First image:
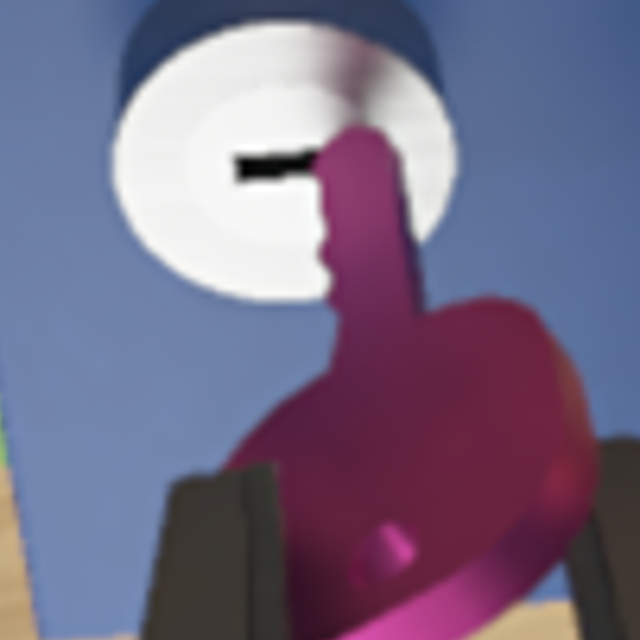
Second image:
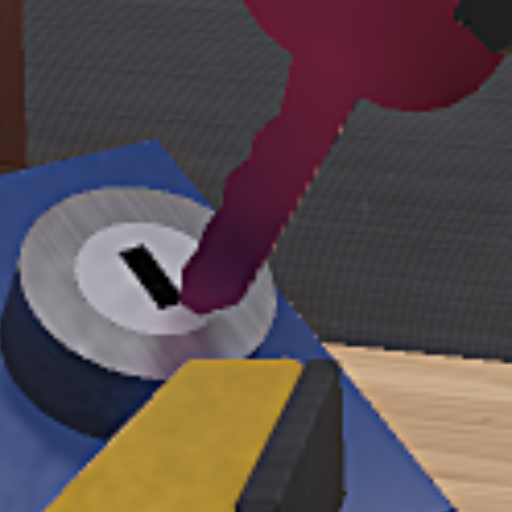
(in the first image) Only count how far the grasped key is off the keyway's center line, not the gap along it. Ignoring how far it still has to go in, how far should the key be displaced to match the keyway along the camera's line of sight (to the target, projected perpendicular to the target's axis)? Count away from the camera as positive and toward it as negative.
+1.6 mm
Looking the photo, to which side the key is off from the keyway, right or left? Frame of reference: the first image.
Right
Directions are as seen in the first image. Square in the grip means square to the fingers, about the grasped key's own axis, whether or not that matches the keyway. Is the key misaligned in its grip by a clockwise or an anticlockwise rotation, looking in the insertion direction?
Anticlockwise
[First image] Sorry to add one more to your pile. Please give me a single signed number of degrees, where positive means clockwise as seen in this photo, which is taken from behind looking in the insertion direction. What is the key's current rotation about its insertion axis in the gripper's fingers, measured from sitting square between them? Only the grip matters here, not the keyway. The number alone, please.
-28
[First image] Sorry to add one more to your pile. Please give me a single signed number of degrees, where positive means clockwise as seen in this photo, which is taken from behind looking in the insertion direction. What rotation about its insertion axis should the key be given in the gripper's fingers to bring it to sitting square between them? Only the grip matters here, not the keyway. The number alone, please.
28
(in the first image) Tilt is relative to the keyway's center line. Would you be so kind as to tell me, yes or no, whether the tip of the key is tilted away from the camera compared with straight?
Yes
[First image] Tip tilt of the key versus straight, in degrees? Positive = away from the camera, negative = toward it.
+9°
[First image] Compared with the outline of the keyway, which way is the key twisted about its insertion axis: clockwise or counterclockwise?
It's twisted counterclockwise.
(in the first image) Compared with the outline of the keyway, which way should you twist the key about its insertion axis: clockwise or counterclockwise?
Twist it clockwise.
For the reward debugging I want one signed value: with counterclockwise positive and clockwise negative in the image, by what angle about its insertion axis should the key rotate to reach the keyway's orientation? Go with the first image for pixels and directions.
-28°
